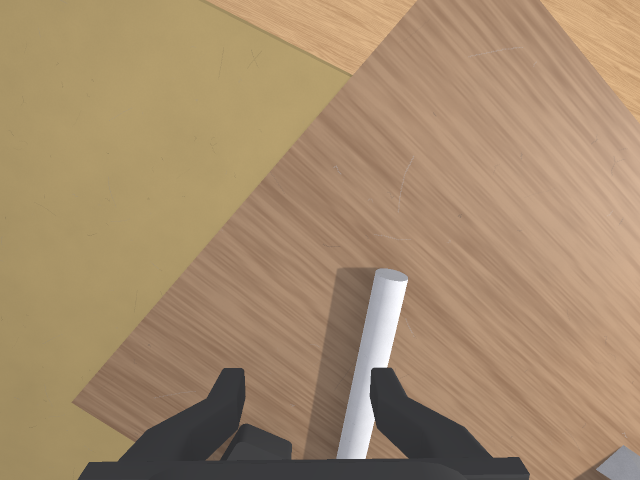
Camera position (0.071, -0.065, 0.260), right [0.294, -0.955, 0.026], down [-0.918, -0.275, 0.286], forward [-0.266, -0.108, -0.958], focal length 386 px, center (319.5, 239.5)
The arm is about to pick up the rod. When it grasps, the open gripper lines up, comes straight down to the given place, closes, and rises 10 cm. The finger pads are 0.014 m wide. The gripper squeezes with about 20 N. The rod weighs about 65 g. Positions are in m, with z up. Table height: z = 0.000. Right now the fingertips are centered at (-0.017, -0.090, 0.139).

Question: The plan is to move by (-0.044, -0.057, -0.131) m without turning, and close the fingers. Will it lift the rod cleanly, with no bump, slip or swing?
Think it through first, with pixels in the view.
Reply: Open fingertips: (334, 336) and (396, 336)
Their height above the table: 0.008 m
Way in: clear.
The fingers overlap it by 0.014 m from their tips.
Width at the pads: 0.022 m
Once gripped, the pads press on it about 5° from head-on.
Weight: about 65 g
Center of mass: (367, 383), 0.039 m horizontally from the middle of where it's gripped
The pads can hold that.
Answer: Yes

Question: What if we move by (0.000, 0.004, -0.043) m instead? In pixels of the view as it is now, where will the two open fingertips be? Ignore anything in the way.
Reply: (251, 324) and (349, 324)

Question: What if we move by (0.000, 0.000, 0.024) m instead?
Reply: (232, 433) and (381, 432)
